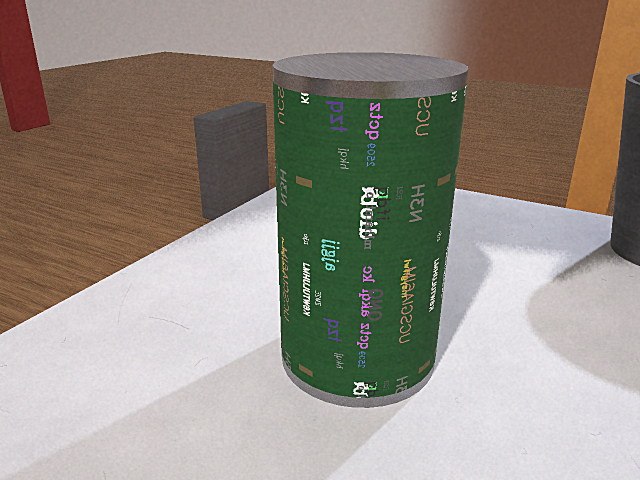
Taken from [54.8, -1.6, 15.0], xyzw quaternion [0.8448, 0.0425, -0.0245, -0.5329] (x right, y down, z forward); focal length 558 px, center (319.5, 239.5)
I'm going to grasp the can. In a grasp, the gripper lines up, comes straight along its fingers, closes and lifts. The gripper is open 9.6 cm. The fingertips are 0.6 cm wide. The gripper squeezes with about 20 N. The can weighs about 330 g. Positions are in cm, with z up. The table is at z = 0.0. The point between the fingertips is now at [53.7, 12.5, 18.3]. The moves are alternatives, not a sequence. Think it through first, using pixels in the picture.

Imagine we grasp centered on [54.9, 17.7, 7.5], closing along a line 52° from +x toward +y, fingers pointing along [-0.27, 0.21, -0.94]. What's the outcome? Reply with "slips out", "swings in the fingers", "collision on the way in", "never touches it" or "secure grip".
Open fingertips: [278, 241] and [444, 170]
Their height above the table: 7.5 cm
Way in: clear.
The fingers overlap it by 5.2 cm from their tips.
Width at the pads: 6.4 cm
Once gripped, the pads press on it about 5° from head-on.
Weight: about 330 g
Center of mass: [362, 227]
The pads can hold that.
Answer: secure grip

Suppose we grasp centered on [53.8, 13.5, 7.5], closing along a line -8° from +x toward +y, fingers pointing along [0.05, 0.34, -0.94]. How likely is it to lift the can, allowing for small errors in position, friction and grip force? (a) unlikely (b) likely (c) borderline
Open fingertips: [189, 231] and [500, 266]
Their height above the table: 7.5 cm
Way in: clear.
Between the pads: nothing. They close 1.4 cm to the side of it.
Answer: a

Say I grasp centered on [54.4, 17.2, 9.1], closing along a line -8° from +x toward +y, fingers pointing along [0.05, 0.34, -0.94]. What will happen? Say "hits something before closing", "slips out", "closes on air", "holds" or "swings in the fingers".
Open fingertips: [233, 151] and [505, 173]
Their height above the table: 9.1 cm
Way in: clear.
The fingers overlap it by 3.4 cm from their tips.
Width at the pads: 6.3 cm
Once gripped, the pads press on it about 15° from head-on.
Weight: about 330 g
Center of mass: [362, 227]
The pads can hold that.
Answer: holds

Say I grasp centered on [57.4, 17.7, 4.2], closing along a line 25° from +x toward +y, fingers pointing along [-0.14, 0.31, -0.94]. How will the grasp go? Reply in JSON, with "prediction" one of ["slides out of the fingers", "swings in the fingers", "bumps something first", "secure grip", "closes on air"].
Open fingertips: [319, 301] and [537, 261]
Their height above the table: 4.2 cm
Way in: a finger hits the can at [324, 253].
Answer: {"prediction": "bumps something first"}

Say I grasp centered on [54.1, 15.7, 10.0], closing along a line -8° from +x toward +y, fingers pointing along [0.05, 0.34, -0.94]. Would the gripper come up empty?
Open fingertips: [211, 136] and [509, 158]
Their height above the table: 10.0 cm
Way in: clear.
The fingers overlap it by 2.2 cm from their tips.
They meet a corner or a slope.
That's too steep for friction to hold.
Answer: Yes
